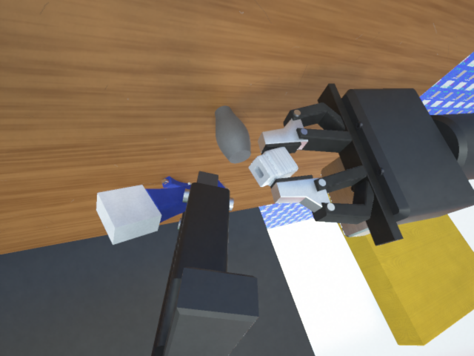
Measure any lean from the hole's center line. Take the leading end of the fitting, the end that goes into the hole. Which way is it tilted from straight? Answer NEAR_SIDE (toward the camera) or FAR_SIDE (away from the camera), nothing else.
FAR_SIDE

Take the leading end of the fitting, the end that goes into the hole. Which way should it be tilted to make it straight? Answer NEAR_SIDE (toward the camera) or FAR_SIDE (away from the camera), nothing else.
NEAR_SIDE

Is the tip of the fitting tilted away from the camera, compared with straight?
Yes

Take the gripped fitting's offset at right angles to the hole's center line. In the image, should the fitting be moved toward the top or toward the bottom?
Top

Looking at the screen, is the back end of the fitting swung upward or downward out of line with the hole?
upward

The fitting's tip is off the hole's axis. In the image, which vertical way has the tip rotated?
Down
